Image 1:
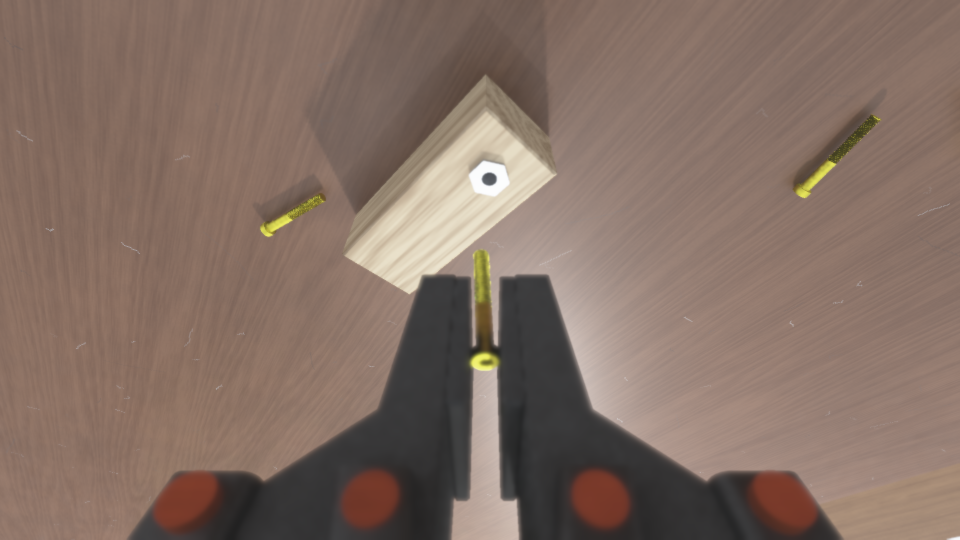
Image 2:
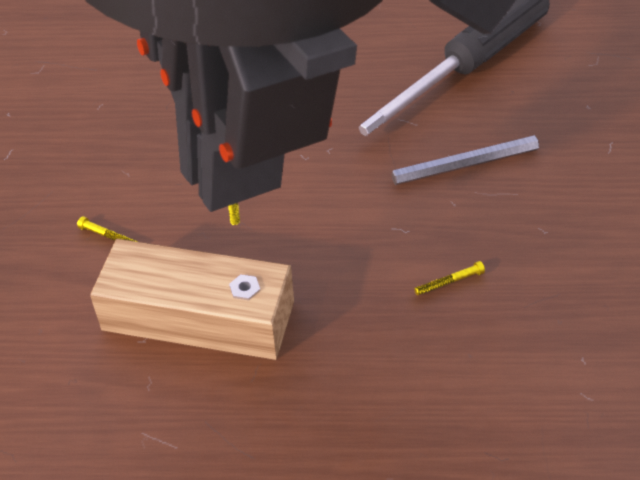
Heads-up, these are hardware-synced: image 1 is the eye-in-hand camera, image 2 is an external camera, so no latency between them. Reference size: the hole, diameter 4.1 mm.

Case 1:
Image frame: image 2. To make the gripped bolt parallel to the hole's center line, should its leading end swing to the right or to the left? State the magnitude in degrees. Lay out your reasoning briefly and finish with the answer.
Leading end at (235, 221)
10 mm back along its center line: (232, 199)
If it were straight, that would be at (231, 198)
The difference has a component of 0.6 px to the right
At about 3.43 px/mm, that's 0.6 / 3.43 = 0.2 mm
Its rear end leans asin(0.2 / 10) = 1° that way, so its leading end points to the left
Answer: 1° right
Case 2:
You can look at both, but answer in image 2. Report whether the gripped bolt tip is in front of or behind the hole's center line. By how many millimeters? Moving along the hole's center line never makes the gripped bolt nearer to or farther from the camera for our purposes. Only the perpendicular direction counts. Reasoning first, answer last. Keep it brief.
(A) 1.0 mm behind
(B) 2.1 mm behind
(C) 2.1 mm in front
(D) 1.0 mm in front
Image 2: leading end at (235, 221), hole at (244, 286)
Image 1: leading end at (481, 254), hole at (489, 179)
Let g be the gap along the axis, d the offset away from image 2's camera, and s the offset to the right in image 2
s ≈ 0.0 mm
In image 2 it looks 19.6 mm out along the axis: 0.63 g + 0.78 d = 19.6
In image 1 it looks 14.4 mm out along the axis: 0.53 g - 0.33 d - 0.78 s = 14.4
Solving: g = 28.5 mm, d = 2.1 mm
Answer: B
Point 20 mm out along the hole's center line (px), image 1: (490, 230)
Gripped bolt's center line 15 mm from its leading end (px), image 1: (483, 312)
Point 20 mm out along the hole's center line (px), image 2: (238, 245)
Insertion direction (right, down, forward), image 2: [0.04, 0.65, 0.76]
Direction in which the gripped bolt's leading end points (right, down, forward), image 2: [0.02, 0.63, 0.78]
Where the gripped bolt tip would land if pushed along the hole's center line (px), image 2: (243, 281)
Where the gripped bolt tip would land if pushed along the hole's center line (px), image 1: (481, 176)
